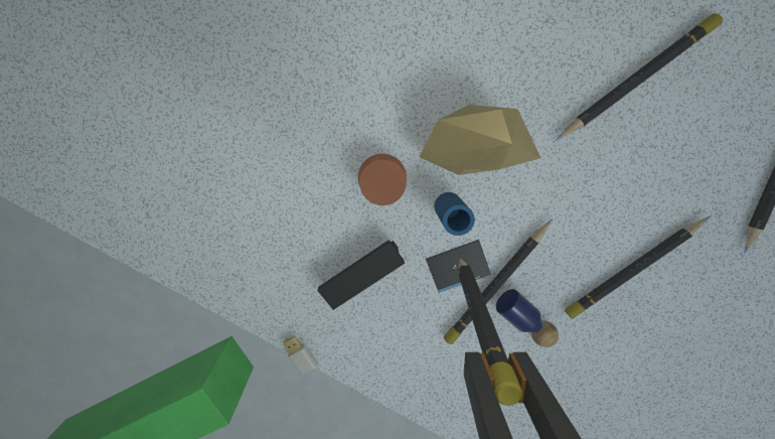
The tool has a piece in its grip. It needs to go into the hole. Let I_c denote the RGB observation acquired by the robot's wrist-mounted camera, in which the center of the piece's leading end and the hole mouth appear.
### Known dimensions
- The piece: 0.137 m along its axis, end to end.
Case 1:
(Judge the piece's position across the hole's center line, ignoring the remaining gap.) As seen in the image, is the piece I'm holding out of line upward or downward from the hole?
downward
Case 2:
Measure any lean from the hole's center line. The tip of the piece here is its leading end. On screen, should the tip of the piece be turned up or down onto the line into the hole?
up
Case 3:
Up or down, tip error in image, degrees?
Down 2°
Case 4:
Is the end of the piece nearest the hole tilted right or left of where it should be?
right
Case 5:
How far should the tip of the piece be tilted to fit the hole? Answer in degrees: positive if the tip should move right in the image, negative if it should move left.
-5°
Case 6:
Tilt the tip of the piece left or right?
Left
